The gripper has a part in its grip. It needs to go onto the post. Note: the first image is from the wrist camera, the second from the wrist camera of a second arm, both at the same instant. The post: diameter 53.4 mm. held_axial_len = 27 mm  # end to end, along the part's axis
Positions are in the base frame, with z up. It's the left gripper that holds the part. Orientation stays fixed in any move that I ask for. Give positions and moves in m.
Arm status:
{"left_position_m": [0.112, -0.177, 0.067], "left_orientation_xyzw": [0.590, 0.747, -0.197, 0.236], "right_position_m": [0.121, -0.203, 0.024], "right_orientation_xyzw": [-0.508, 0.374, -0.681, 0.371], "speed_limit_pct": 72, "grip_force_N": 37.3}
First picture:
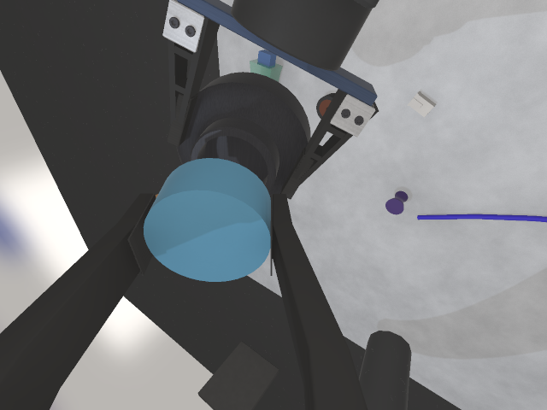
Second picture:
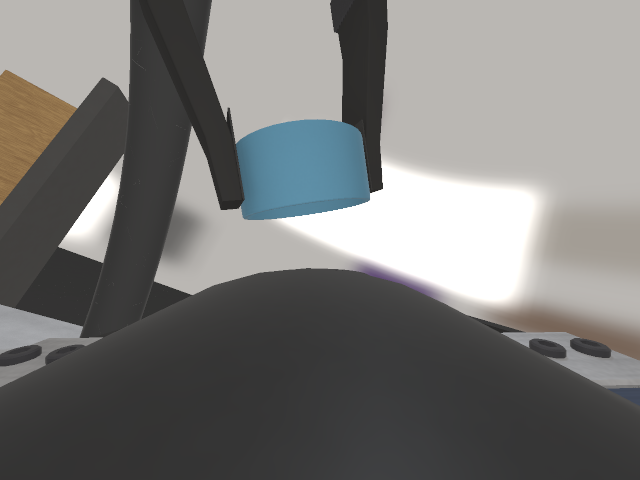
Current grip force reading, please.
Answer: 37.3 N
